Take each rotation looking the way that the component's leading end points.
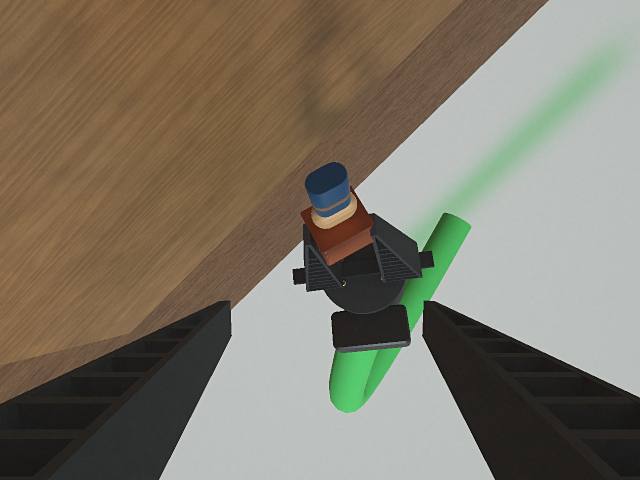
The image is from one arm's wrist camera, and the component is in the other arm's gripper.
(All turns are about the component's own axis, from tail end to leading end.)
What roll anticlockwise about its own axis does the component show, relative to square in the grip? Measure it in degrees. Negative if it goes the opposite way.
-23
